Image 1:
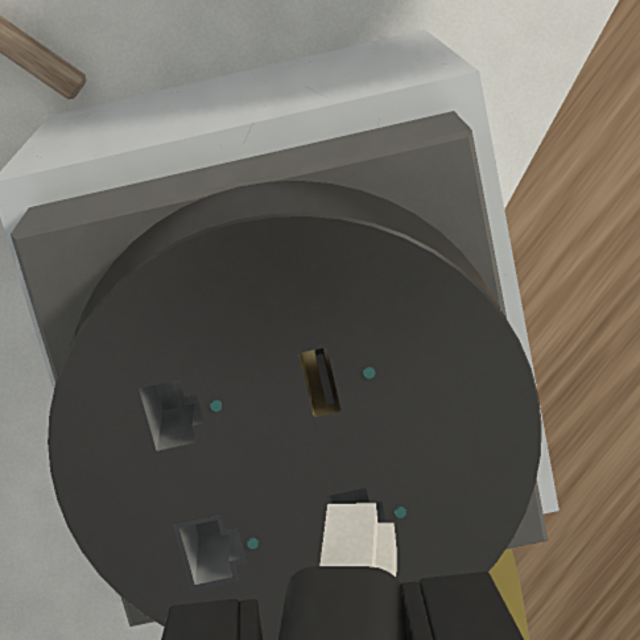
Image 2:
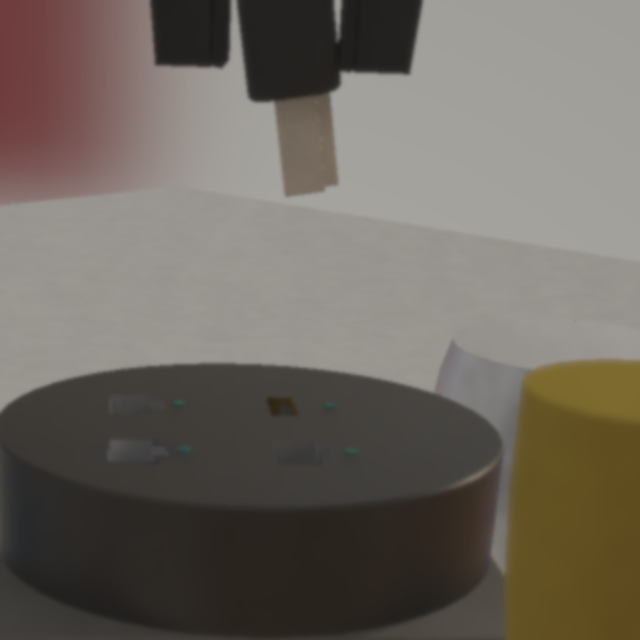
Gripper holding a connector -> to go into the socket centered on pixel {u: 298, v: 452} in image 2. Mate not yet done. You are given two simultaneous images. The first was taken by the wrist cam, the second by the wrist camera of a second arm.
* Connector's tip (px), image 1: (355, 537)
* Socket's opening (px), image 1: (353, 521)
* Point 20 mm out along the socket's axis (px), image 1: (365, 592)
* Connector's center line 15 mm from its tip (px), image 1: (348, 617)
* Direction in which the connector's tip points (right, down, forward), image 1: [0.14, -0.35, 0.92]
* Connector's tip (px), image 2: (304, 186)
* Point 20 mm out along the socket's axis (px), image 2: (305, 328)
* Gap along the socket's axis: 38.3 mm
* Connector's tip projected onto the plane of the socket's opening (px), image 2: (292, 414)
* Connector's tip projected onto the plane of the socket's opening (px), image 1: (333, 407)

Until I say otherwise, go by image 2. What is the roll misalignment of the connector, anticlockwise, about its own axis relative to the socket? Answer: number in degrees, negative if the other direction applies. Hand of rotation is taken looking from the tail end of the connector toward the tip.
-6

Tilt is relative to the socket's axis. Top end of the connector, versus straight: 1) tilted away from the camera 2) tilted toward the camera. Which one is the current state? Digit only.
2

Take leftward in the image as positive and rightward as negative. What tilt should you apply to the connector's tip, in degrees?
9°

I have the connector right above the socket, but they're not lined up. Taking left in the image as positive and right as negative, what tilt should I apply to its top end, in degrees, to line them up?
-9°

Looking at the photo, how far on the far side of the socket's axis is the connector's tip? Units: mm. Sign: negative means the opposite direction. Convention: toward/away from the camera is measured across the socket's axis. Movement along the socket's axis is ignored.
22.7

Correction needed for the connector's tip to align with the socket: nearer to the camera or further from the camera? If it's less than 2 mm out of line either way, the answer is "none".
Nearer

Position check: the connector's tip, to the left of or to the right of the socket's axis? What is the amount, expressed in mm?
Left, 1.4 mm

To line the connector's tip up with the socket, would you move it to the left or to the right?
Right

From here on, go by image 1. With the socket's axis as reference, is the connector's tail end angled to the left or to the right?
Left

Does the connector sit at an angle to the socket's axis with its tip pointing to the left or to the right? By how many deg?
Right, 10 degrees
